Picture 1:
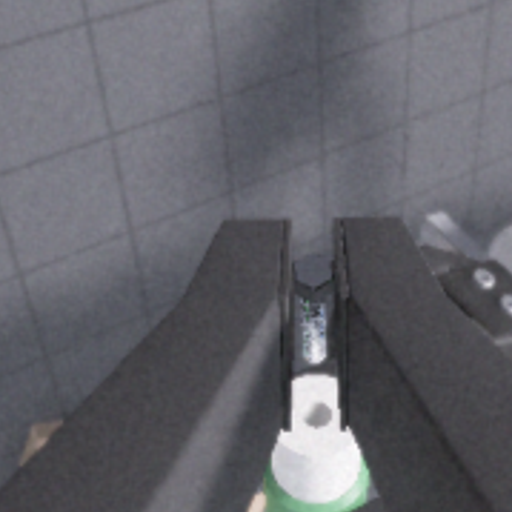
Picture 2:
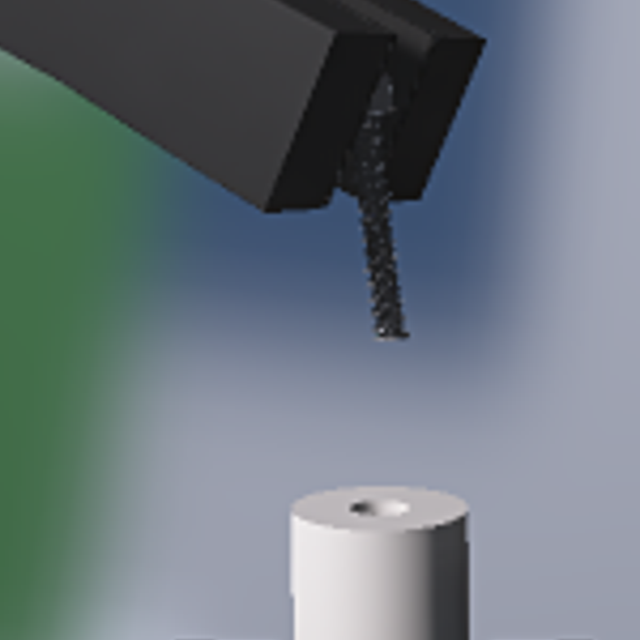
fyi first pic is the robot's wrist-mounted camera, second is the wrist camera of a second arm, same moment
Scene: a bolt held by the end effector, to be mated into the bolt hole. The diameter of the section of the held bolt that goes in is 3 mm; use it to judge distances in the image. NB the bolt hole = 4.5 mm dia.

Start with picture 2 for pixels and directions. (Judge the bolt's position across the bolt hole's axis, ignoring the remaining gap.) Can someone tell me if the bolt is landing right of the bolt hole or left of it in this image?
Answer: It's landing right of it.

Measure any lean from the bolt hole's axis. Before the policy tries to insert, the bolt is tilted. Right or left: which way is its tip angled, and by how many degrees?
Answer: Right, 6 degrees

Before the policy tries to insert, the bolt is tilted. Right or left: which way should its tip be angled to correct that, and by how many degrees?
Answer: Left, 6 degrees

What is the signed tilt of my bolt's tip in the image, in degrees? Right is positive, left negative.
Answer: 6°

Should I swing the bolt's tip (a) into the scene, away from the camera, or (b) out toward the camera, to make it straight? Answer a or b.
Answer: a

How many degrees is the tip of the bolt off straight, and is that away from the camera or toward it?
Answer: 6°, toward the camera

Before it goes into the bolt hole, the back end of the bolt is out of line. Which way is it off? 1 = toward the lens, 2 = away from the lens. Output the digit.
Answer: 2
